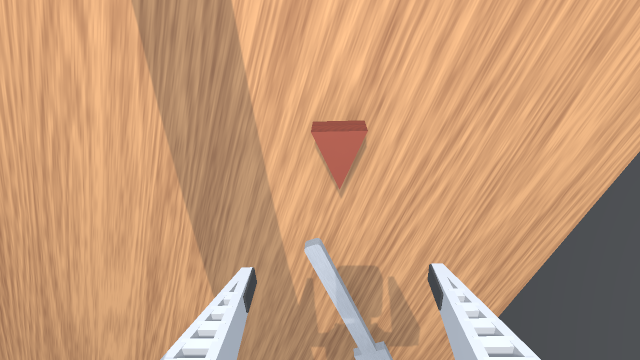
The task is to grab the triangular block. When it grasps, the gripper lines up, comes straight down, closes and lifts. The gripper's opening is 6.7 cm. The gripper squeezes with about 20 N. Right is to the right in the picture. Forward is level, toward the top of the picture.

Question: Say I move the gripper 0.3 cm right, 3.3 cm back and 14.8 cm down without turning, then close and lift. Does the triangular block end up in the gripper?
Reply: Yes
